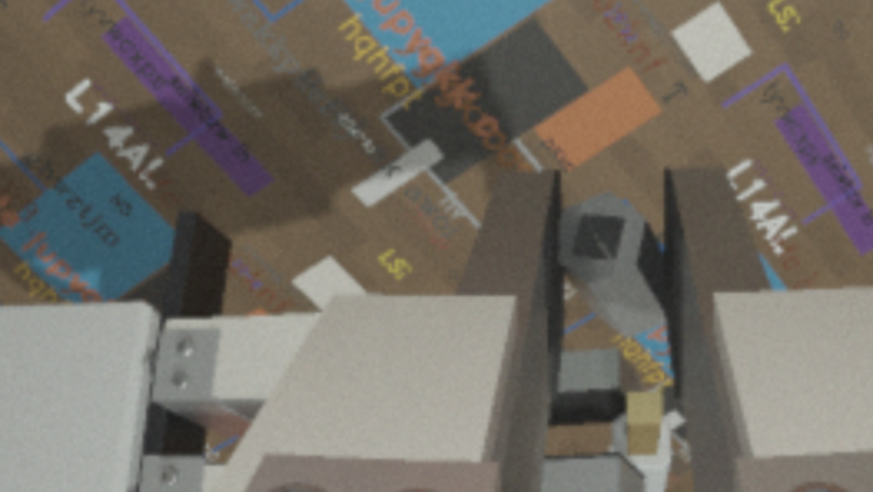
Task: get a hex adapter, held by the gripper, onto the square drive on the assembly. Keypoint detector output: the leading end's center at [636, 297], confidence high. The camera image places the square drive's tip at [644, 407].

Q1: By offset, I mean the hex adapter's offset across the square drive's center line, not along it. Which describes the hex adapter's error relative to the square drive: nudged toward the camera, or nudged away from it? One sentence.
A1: It's nudged away from the camera.

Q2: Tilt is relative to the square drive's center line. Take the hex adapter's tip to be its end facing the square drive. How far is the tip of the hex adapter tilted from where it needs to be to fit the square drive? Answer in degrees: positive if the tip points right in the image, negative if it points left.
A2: +13°

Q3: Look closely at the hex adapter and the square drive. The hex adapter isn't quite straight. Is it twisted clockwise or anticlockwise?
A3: clockwise

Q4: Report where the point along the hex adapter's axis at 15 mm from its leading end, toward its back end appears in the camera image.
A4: [614, 262]

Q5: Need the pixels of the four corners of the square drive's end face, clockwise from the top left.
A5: [626, 391], [661, 391], [662, 423], [627, 424]

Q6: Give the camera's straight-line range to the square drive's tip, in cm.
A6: 20.4 cm

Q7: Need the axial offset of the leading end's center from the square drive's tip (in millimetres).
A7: 31

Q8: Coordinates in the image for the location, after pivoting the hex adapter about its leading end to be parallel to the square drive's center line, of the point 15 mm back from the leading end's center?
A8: [637, 261]

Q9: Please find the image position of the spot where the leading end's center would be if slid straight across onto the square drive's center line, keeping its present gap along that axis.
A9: [648, 357]

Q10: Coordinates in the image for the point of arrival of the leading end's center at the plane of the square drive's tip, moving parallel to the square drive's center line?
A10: [634, 355]
